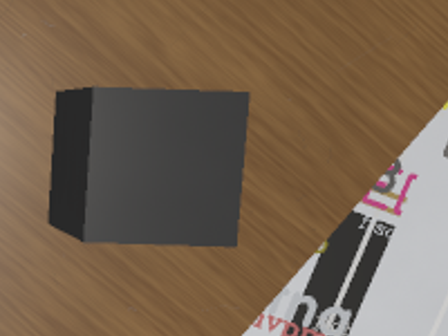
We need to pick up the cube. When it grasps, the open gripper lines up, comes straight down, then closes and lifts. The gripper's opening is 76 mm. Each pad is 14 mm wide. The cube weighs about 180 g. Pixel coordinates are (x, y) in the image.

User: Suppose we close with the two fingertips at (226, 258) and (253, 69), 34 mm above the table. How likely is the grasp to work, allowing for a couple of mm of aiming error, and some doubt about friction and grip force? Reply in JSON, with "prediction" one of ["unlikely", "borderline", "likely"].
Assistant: {"prediction": "borderline"}
